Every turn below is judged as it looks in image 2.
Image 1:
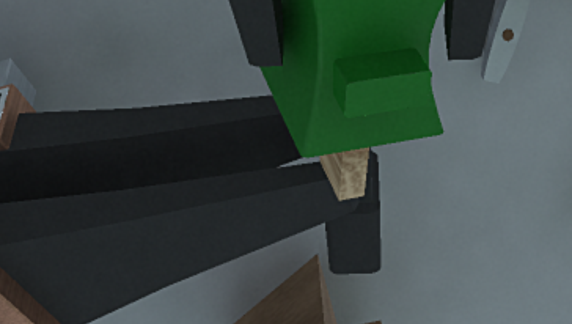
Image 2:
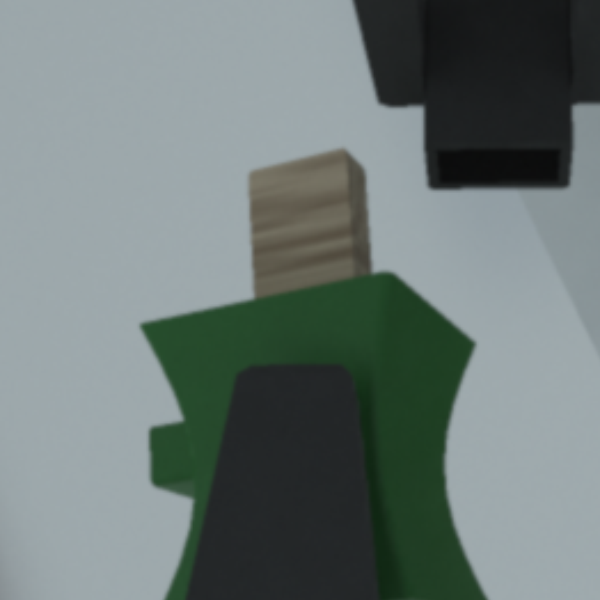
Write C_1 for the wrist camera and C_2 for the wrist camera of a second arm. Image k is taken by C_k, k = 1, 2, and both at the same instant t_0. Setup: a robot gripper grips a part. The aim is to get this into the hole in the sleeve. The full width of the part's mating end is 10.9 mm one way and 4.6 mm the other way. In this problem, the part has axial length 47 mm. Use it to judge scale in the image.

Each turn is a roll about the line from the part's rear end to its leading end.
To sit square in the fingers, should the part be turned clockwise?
Yes
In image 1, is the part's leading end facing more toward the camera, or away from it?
Away
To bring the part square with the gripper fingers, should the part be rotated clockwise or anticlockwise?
Clockwise
